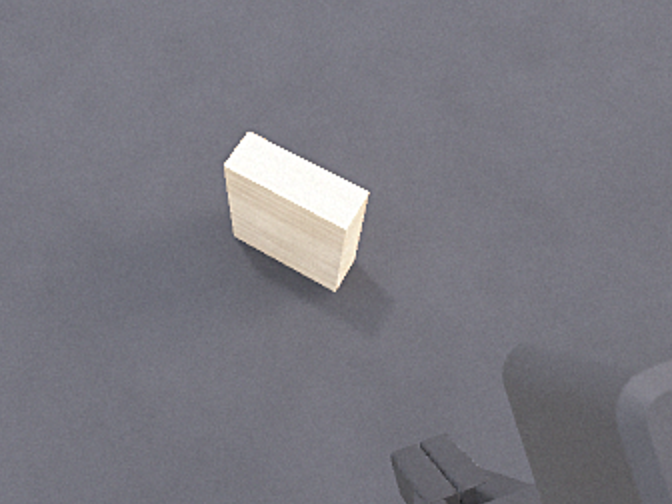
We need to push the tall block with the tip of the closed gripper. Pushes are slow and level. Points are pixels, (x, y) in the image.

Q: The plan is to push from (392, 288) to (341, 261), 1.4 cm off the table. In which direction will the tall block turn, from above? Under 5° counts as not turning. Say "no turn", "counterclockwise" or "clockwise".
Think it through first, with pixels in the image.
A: In the image, it goes mostly left.
The center of mass is at (294, 216). Projected to the push's height, it's at (293, 235).
The push's line passes through the center of mass.
Pushing left, through the center of mass, slides it with almost no turn.
Answer: no turn
